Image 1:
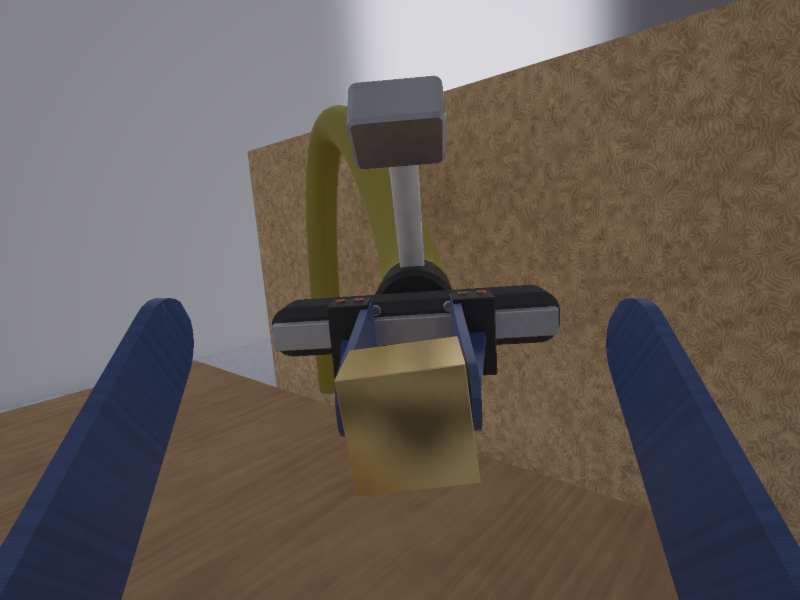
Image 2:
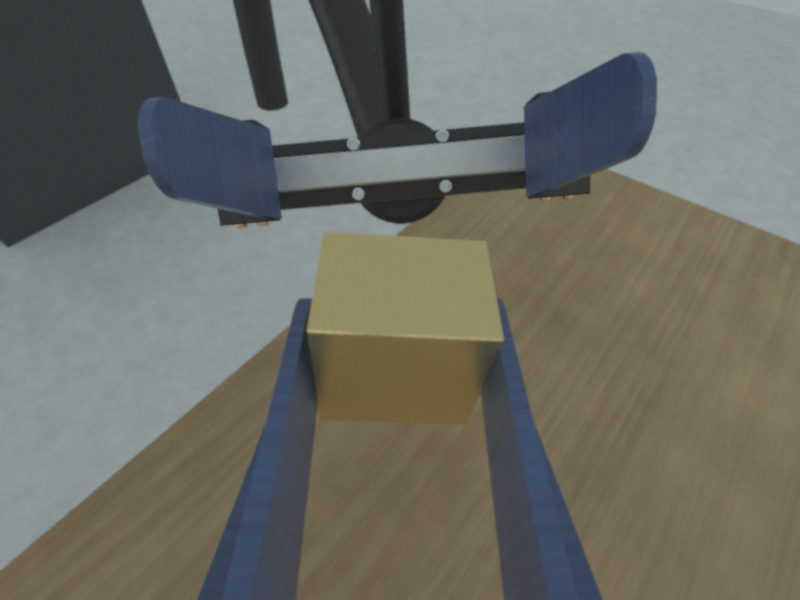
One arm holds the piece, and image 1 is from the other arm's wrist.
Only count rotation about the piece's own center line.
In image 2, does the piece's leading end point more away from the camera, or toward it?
away
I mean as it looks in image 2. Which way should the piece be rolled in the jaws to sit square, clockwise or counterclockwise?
counterclockwise
